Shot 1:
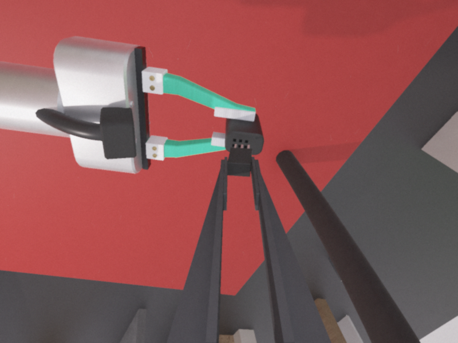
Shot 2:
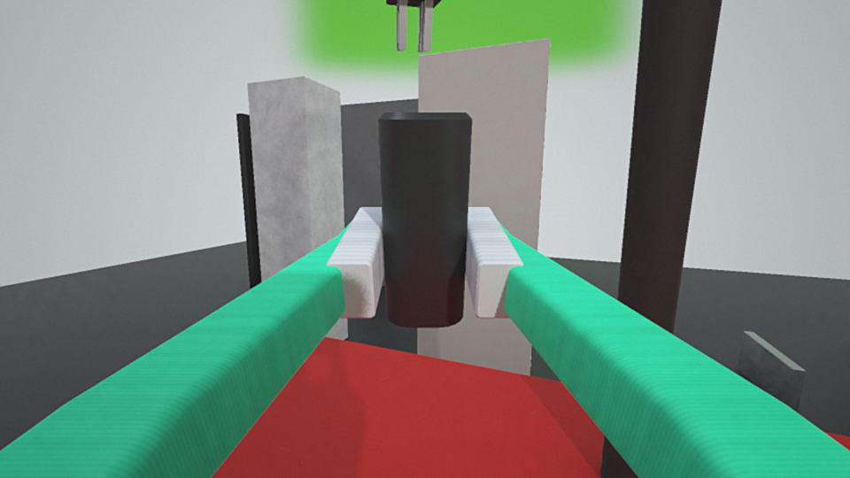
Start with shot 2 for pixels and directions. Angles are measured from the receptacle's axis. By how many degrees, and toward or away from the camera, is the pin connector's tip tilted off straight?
6 degrees, away from the camera.
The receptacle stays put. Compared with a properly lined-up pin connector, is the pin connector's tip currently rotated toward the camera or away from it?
The tip is rotated 6° away from the camera.
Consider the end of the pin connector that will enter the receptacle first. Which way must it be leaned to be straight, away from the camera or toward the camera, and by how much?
Toward the camera, 6°
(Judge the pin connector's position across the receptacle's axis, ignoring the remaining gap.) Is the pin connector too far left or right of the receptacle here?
left
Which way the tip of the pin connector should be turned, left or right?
It should be turned to the right.
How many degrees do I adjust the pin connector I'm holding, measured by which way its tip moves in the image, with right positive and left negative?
3°
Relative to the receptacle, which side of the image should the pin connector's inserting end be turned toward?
Right
